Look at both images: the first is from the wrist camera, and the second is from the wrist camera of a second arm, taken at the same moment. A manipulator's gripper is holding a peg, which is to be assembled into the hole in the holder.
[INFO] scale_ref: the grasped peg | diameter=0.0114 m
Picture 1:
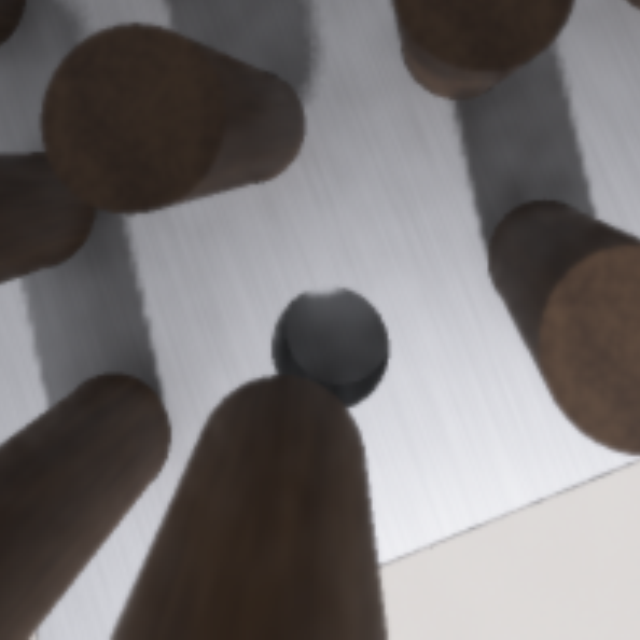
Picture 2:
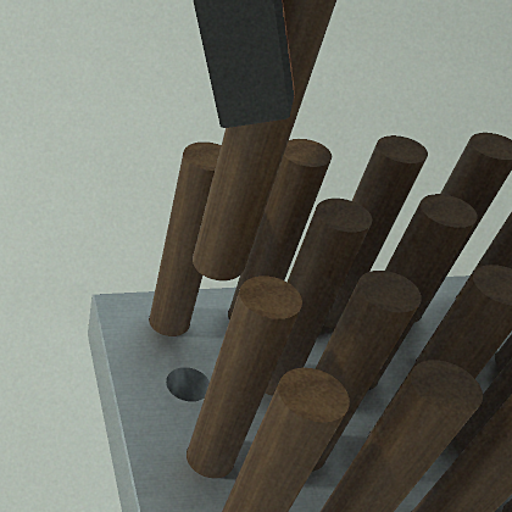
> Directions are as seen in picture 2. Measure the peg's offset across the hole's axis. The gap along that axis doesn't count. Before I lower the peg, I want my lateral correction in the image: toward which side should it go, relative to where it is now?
The right.

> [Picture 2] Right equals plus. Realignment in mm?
1.1 mm

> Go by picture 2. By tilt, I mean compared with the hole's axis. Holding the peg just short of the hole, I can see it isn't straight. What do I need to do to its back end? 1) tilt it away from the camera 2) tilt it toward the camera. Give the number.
1
